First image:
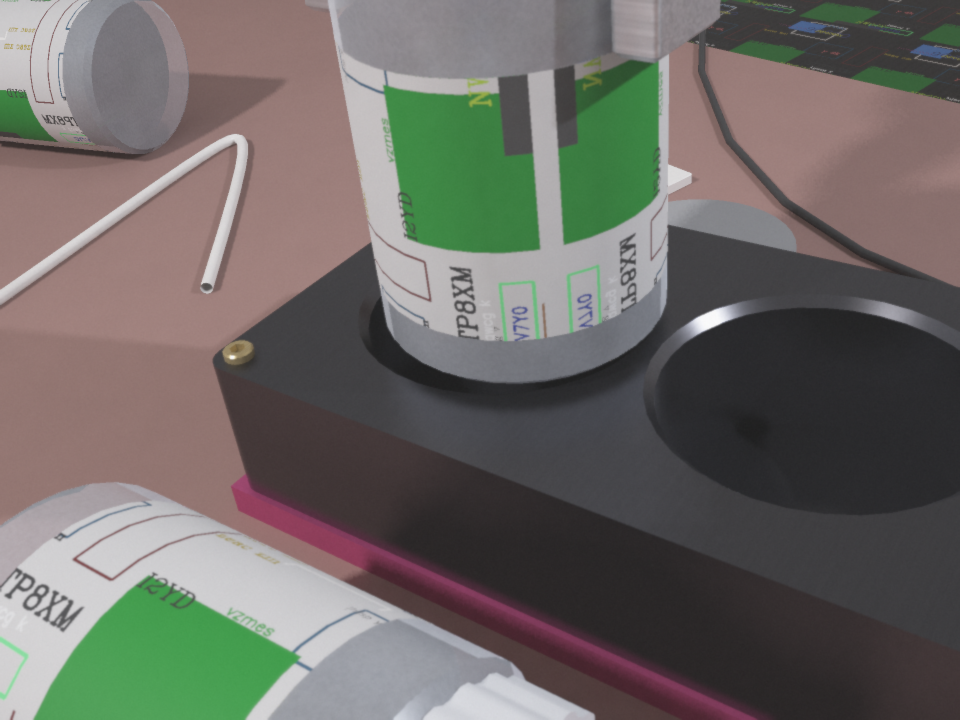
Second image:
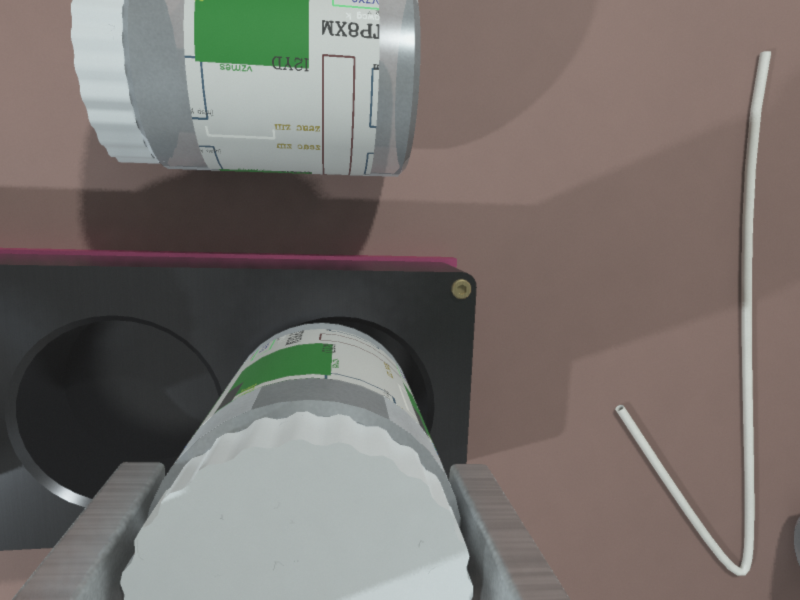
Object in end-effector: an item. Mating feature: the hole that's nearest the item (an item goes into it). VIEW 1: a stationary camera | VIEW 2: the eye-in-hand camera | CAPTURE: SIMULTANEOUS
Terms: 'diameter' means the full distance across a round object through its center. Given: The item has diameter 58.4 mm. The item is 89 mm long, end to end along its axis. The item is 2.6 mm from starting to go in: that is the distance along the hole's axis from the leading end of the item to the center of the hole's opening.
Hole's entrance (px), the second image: (338, 412)
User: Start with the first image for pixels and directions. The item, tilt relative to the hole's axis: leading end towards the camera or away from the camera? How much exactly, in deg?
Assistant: 2° away
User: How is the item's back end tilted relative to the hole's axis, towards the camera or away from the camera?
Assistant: Towards
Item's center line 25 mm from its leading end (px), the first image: (515, 196)
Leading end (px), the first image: (525, 301)
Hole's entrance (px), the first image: (509, 301)
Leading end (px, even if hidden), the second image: (321, 409)
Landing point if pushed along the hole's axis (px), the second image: (321, 406)
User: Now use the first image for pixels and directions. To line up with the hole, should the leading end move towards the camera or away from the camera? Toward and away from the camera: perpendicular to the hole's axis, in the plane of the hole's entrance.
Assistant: Away
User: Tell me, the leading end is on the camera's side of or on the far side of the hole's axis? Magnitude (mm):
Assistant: 4.8 mm to the camera's side
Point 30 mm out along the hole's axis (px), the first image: (496, 173)
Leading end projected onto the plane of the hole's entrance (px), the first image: (525, 312)
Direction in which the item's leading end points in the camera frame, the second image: [-0.11, -0.14, 0.98]
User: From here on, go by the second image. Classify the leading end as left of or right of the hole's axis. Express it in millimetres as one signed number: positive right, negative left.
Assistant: -5.5
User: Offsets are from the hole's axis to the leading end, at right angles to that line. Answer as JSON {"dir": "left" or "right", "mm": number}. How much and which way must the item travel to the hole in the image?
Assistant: {"dir": "right", "mm": 5.5}
